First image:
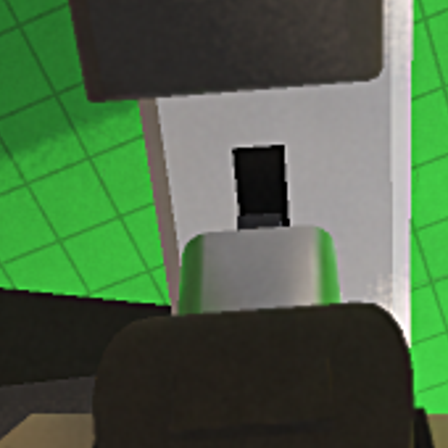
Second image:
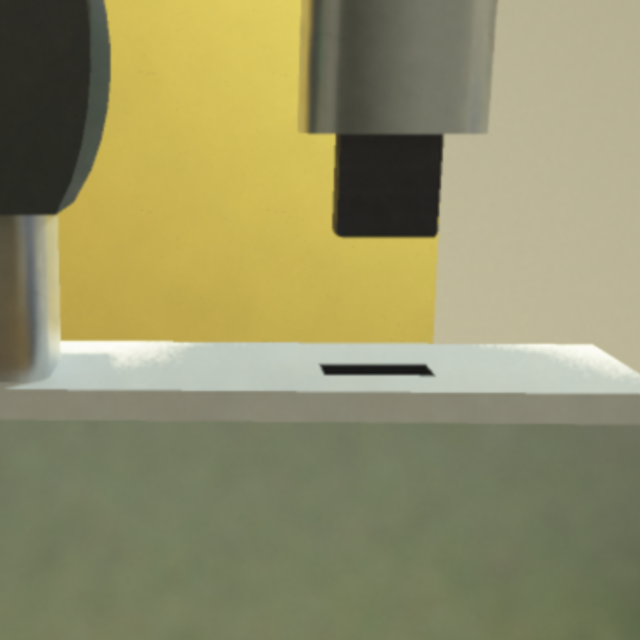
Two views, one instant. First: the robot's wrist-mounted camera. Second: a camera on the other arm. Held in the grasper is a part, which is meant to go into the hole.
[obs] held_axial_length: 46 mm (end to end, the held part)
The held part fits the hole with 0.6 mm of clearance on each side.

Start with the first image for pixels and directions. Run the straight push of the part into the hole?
Yes. It's lined up and straight, so slide it straight in.
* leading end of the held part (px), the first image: (262, 253)
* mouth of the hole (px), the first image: (261, 192)
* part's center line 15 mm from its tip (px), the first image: (264, 349)
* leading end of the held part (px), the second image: (383, 235)
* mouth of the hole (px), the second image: (376, 369)
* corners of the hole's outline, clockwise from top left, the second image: (319, 363), (425, 364), (435, 375), (324, 375)
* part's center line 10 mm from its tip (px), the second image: (389, 111)
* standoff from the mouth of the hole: 11.5 mm
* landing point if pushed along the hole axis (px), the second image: (376, 369)
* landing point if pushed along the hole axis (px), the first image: (262, 192)
